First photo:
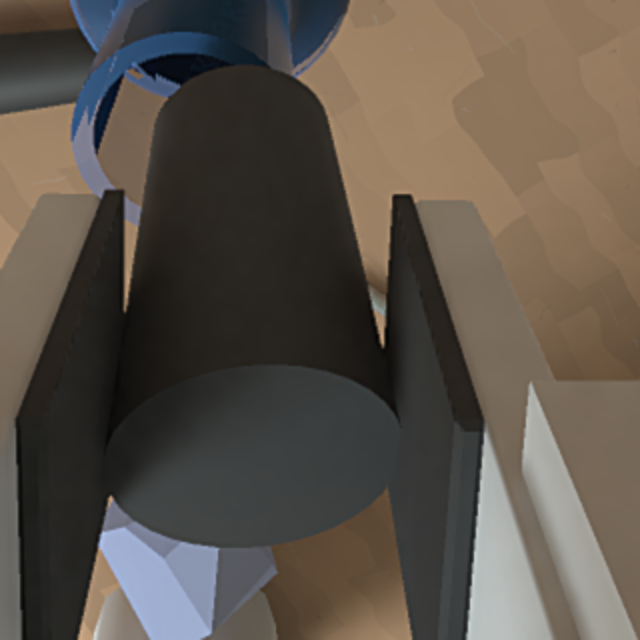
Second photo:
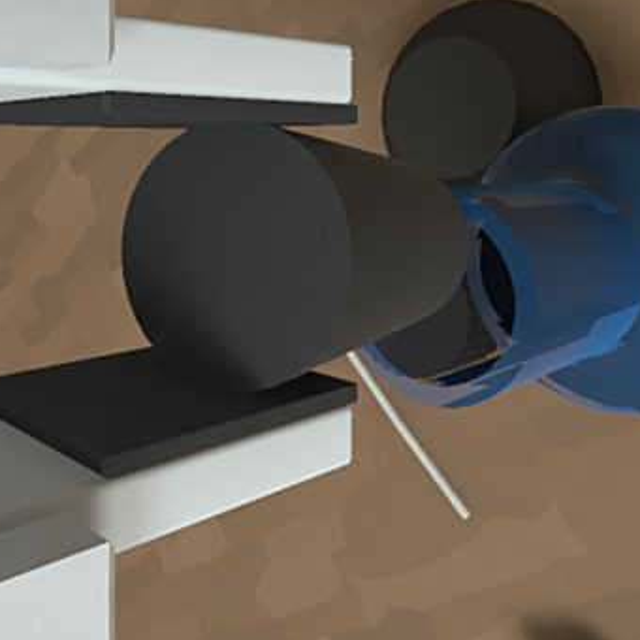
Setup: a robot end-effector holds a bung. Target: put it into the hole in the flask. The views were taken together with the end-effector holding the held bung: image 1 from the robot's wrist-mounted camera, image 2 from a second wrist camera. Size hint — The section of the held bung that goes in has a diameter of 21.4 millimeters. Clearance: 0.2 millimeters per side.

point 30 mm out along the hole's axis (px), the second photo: [270, 329]
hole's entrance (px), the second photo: [430, 295]
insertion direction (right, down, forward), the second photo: [0.69, 0.02, 0.72]
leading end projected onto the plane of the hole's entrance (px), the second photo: [409, 239]
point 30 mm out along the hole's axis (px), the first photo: [158, 314]

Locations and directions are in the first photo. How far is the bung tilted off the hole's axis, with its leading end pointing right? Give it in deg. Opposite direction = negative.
-4

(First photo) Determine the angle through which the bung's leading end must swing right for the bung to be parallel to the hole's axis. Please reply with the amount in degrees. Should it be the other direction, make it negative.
4

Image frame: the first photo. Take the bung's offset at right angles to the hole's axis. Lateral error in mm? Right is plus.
6.5 mm

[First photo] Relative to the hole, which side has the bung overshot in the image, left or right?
Right
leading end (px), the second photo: [386, 241]
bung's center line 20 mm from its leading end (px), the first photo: [248, 283]
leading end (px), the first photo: [242, 136]
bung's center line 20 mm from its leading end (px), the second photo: [313, 246]
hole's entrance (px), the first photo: [185, 137]
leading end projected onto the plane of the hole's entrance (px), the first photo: [242, 115]

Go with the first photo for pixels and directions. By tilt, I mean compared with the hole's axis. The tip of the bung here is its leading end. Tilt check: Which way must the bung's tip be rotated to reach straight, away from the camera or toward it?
The tip must be rotated 11° away from the camera.

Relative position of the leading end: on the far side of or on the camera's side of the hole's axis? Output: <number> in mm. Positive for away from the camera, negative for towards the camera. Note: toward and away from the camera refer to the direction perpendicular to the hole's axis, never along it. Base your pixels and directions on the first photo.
-3.5

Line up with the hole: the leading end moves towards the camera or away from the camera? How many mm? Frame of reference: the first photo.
3.5 mm away
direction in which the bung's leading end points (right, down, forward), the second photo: [0.53, 0.07, 0.84]

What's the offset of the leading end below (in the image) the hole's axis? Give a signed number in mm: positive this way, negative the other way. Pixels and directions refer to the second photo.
-7.2

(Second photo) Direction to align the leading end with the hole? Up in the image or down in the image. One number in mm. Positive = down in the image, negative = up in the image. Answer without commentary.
7.2
